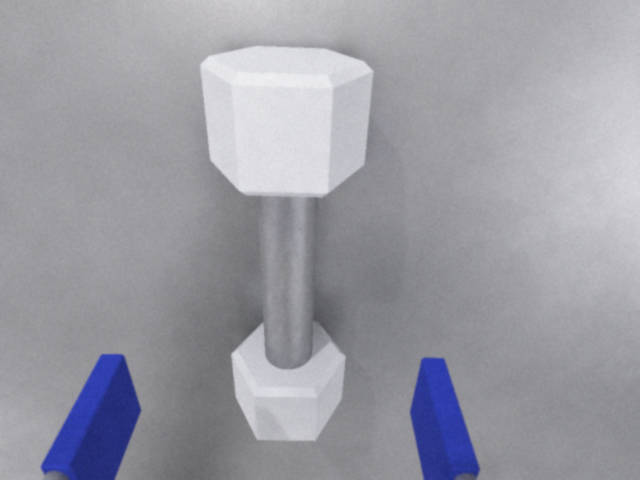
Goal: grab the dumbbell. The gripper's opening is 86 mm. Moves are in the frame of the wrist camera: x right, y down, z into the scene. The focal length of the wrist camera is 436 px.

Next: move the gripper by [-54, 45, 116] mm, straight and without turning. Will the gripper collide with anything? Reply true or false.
true

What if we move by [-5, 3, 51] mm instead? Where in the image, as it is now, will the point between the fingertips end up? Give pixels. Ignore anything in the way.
[276, 351]

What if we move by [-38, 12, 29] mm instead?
[181, 390]

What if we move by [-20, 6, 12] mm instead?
[219, 391]
